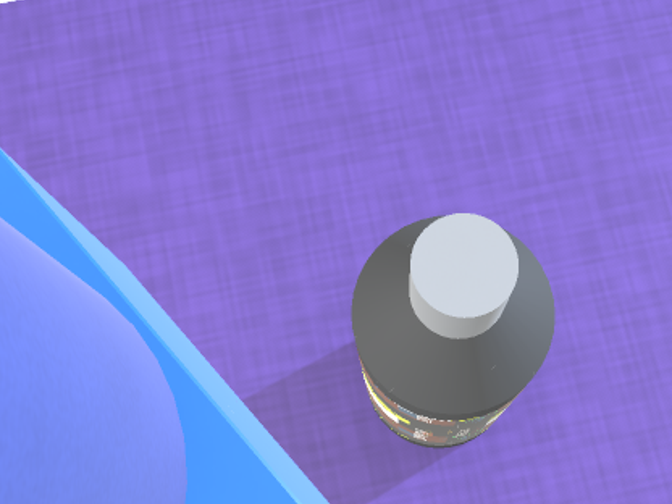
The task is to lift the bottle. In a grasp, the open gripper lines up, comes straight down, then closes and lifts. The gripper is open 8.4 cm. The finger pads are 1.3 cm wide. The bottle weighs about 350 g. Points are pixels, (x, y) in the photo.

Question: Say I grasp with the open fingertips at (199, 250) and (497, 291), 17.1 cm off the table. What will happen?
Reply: A finger hits the bottle on the way in.
